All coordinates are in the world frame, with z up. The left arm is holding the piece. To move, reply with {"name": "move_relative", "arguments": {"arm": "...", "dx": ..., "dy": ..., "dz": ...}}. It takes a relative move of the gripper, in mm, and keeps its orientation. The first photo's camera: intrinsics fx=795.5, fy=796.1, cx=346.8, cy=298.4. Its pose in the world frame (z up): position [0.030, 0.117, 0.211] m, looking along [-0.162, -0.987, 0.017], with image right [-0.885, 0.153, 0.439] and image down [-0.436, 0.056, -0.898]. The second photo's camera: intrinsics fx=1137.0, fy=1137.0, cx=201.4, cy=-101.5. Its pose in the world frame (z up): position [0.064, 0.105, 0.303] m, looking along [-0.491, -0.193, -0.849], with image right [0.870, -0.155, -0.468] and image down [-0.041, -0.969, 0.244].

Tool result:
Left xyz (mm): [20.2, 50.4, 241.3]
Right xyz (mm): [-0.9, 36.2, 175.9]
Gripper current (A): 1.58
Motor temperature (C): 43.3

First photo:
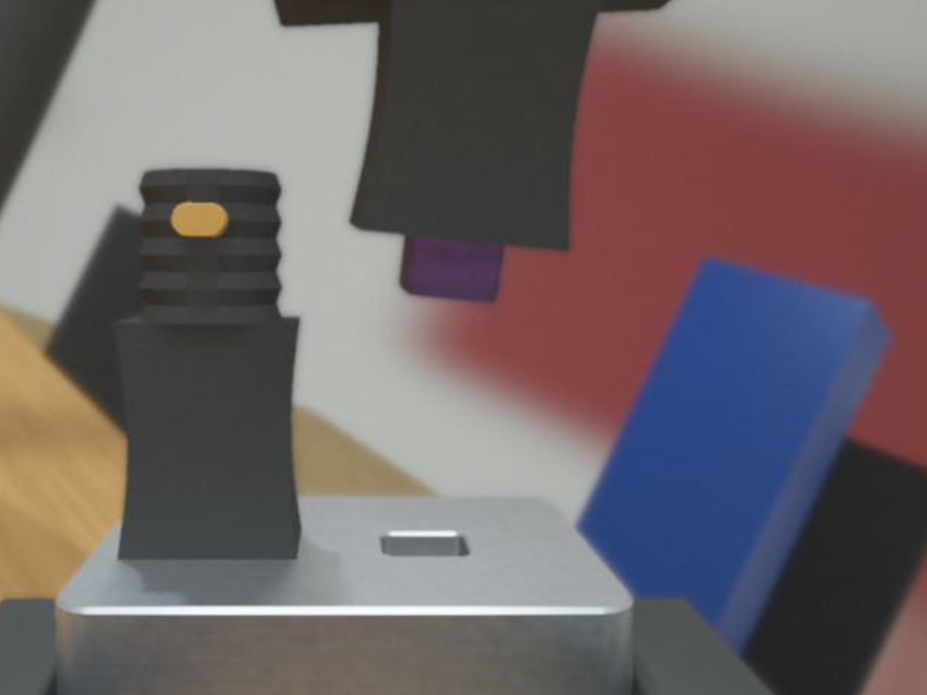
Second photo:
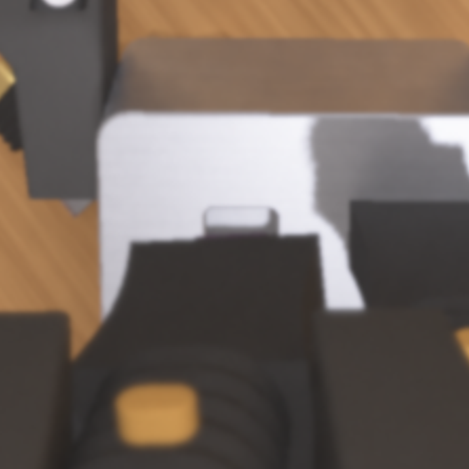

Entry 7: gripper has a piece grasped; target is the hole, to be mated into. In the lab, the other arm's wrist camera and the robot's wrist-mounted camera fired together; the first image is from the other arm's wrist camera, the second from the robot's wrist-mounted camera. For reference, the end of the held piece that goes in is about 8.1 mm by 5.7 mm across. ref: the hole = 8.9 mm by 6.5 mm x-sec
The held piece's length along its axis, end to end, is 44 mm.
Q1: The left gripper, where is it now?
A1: [20.2, 50.4, 241.3]
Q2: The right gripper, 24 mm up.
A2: {"name": "move_relative", "arguments": {"arm": "right", "dx": 0.0, "dy": 0.0, "dz": 24.0}}
